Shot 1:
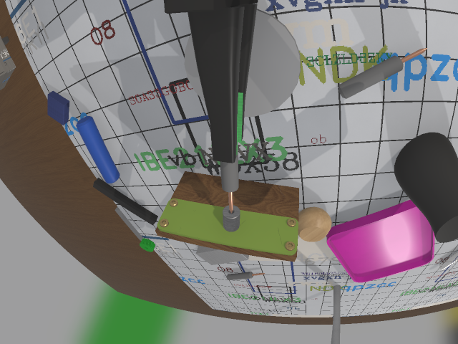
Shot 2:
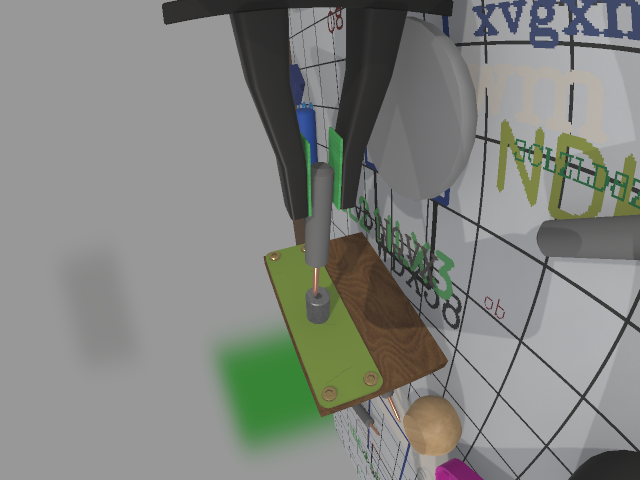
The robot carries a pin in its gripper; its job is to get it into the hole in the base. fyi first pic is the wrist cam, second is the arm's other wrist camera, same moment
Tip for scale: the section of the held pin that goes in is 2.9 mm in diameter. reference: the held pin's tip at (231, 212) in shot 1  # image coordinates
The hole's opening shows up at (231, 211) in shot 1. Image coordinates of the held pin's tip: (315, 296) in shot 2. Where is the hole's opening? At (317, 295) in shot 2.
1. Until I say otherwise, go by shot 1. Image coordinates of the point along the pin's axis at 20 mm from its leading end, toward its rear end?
(230, 191)
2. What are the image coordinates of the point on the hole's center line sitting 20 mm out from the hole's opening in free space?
(231, 191)
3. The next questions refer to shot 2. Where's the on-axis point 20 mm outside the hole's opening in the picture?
(317, 267)
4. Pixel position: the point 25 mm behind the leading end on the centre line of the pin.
(316, 258)
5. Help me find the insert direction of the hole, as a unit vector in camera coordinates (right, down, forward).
[0.00, 0.74, 0.67]
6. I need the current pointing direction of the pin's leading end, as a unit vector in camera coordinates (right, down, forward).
[-0.04, 0.78, 0.62]
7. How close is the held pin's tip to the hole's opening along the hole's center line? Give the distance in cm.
0.02 cm
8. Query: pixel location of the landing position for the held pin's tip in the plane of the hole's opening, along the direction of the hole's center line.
(315, 296)
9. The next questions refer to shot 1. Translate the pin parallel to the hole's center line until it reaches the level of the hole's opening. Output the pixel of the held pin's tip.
(231, 213)
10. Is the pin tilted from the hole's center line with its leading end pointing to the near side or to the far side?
Near side
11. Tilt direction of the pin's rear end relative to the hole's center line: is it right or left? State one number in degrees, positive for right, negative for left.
-2
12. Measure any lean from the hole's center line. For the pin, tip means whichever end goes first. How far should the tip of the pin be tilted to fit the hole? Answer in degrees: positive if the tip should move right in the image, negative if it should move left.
-2°
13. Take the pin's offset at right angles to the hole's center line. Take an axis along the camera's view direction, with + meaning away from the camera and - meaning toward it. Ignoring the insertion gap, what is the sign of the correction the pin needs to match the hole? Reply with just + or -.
+
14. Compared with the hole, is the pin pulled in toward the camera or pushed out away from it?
Pulled in
